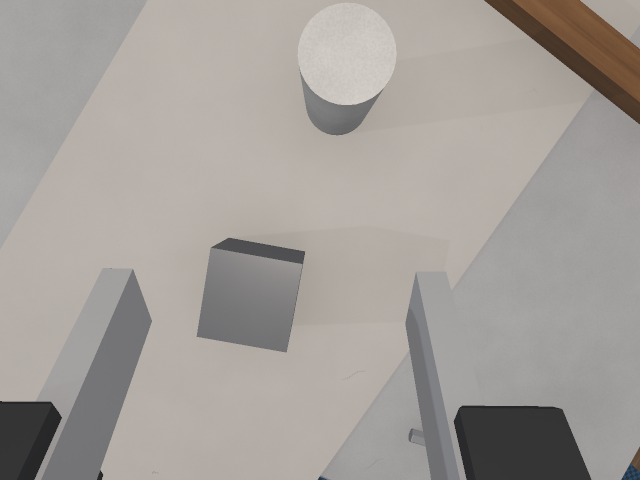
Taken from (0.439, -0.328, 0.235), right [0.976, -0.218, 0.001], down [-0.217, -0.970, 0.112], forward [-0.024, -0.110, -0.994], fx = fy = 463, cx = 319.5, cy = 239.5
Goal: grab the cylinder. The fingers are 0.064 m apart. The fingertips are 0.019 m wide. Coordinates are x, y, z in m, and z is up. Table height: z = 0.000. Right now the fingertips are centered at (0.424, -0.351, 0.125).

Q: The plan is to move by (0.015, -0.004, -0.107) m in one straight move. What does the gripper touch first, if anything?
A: The solid steel cube

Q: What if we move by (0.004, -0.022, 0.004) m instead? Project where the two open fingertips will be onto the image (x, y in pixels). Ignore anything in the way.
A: (180, 379) and (448, 382)

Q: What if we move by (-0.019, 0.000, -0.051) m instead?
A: (146, 270) and (328, 272)

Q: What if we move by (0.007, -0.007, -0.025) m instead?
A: (204, 290) and (419, 292)
